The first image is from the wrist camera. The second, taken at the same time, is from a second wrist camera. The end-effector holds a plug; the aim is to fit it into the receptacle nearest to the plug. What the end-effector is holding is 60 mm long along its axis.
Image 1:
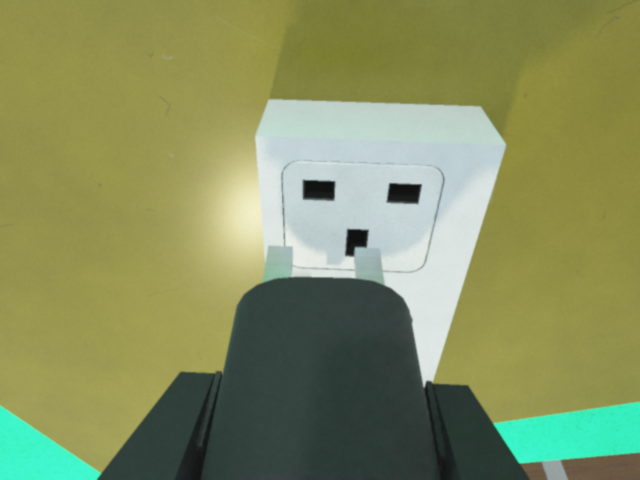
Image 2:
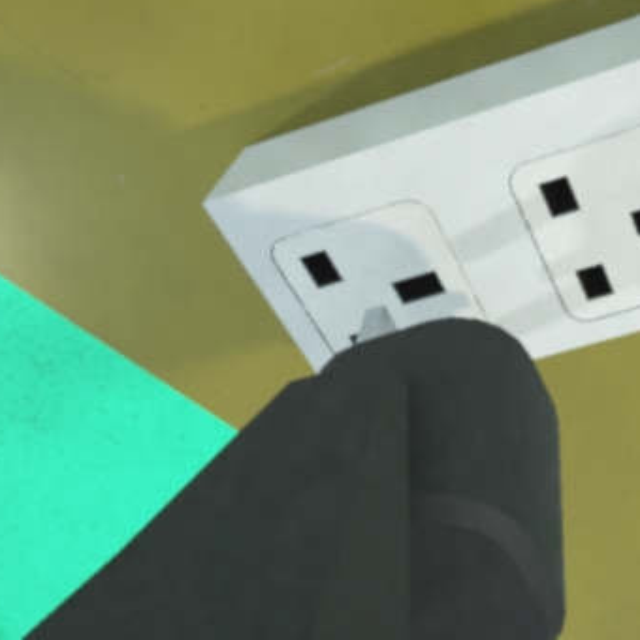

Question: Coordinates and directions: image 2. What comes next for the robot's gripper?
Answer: Tilt the plug's back end 3 deg away from the viewer, pivoting on its tip. Move the plug 14.8 mm to the left. Then push it straight in.
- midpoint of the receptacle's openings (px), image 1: [358, 221]
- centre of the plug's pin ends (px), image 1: [323, 277]
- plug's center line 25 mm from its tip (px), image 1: [321, 356]
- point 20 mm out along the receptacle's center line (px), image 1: [361, 271]
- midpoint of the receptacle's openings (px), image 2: [386, 297]
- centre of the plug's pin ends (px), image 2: [448, 345]
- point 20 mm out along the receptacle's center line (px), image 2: [365, 361]
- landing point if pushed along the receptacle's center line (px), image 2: [454, 314]
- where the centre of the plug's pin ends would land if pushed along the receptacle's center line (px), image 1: [324, 253]
